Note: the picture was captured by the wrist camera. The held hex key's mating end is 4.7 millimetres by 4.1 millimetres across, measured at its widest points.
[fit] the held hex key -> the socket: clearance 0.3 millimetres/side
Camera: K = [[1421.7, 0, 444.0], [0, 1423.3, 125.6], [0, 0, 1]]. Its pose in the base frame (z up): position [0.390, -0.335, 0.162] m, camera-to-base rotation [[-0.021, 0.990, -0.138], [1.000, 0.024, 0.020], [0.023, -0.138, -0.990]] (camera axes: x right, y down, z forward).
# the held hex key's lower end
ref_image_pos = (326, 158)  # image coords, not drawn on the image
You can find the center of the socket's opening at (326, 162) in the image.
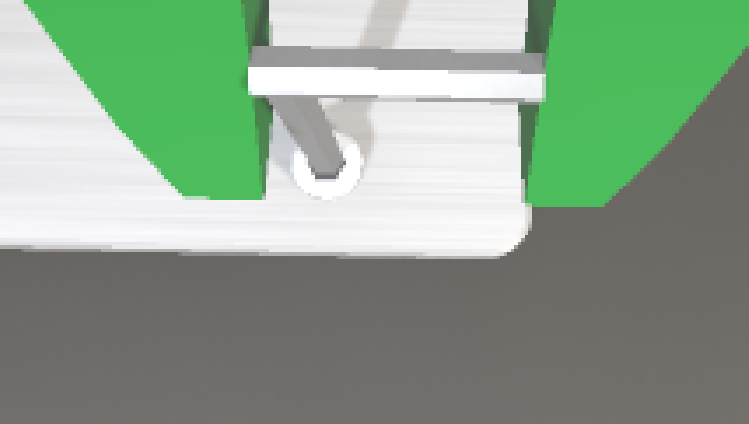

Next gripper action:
It's lined up and straight, so push it straight in.

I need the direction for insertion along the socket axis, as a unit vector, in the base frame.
[0.00, 0.00, -1.00]

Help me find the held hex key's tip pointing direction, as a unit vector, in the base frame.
[0.00, 0.00, -1.00]

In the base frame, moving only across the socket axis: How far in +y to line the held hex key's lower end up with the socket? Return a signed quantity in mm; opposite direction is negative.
-0.2

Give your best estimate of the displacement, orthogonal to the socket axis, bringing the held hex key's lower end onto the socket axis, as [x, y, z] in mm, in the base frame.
[0.0, -0.2, 0.0]

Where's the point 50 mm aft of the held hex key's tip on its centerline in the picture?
(293, 97)

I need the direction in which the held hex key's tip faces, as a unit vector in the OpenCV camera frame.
[-0.02, 0.14, 0.99]

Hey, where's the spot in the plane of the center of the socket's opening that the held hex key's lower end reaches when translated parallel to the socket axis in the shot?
(328, 161)

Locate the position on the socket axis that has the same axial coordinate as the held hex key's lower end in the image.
(324, 158)

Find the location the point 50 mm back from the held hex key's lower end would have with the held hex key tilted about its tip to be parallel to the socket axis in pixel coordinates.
(295, 98)
